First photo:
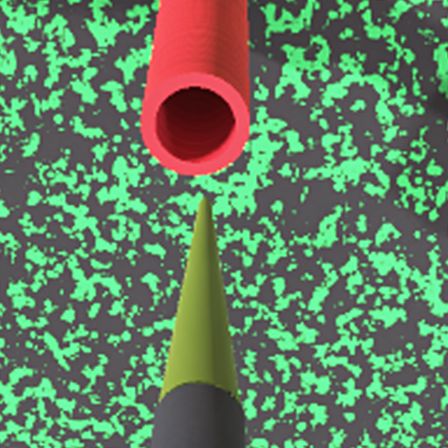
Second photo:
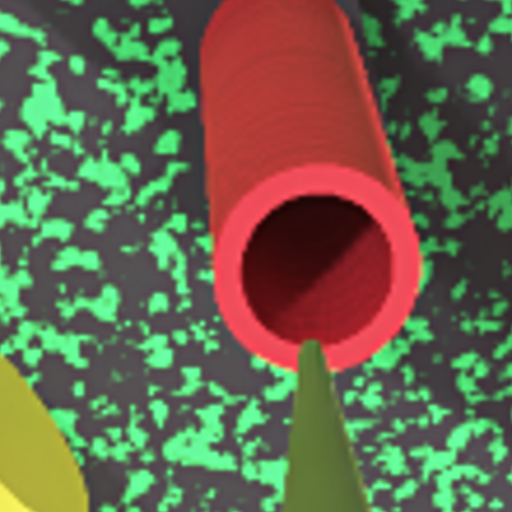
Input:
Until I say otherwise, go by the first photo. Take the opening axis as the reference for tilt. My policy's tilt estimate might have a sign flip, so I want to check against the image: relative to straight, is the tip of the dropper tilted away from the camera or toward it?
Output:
The tip is tilted away from the camera.
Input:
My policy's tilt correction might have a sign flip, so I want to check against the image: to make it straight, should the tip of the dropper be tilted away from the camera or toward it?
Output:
The tip should be tilted toward the camera.
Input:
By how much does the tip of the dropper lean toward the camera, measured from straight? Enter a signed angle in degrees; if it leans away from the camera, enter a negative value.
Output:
-2.1°
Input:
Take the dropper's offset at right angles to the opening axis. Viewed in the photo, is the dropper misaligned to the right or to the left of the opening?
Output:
Right
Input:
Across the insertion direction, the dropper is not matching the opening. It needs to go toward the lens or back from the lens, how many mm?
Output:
Toward the lens, 1 mm.
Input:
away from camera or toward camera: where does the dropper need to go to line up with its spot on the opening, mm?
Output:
toward camera, 1 mm
